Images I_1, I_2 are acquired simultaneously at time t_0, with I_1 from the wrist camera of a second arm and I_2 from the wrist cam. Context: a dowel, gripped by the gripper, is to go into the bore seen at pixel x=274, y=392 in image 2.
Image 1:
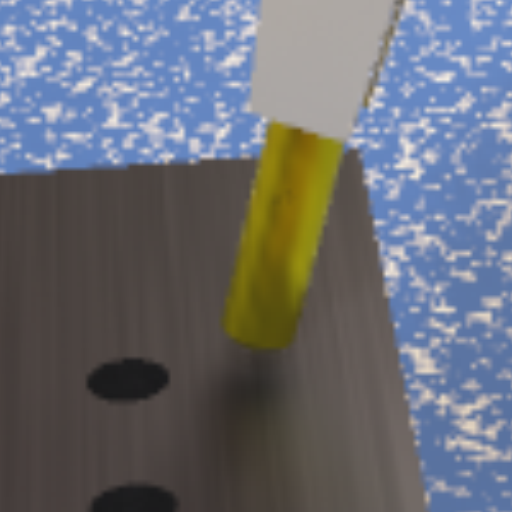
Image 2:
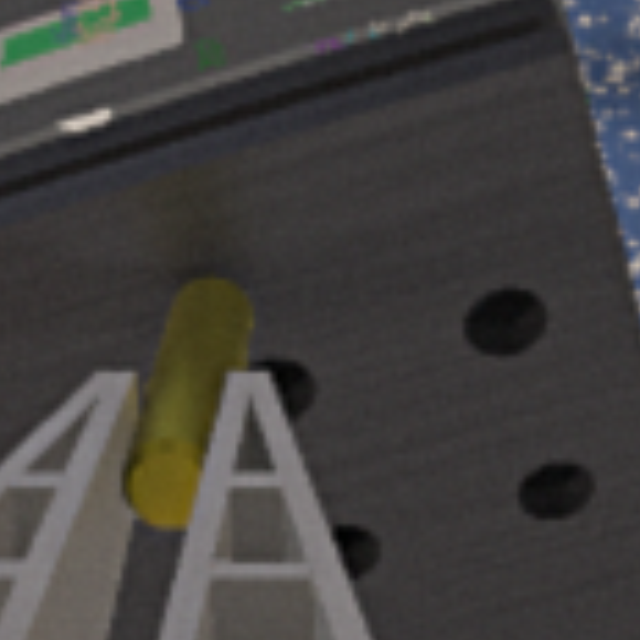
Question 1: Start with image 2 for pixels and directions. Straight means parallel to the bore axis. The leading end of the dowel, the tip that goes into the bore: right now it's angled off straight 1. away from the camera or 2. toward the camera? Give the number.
1

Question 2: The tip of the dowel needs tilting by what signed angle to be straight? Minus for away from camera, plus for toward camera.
+15°

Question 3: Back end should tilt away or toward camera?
away

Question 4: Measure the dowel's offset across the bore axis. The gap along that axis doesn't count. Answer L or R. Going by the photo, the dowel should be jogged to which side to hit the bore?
R

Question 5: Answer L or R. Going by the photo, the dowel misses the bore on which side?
L

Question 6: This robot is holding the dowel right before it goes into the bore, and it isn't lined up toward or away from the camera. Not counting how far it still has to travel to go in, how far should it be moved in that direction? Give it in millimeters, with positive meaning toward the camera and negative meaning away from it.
-14.0 mm

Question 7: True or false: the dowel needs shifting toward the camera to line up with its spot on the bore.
False

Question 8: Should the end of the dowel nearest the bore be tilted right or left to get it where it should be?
left
